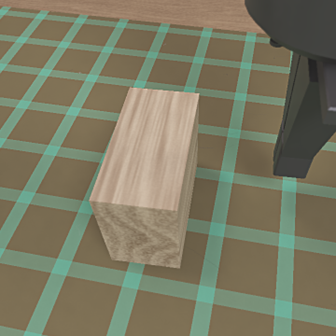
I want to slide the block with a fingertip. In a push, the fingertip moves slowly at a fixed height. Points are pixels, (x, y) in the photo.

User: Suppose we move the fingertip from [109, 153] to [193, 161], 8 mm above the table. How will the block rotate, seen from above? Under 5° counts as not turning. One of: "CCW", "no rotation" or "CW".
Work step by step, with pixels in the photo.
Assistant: In the photo, it goes mostly right.
The center of mass is at [154, 177]. Projected to the push's height, it's at [157, 198].
The push's line passes above the center of mass.
Pushing right, above the center of mass, turns it clockwise.
Answer: CW
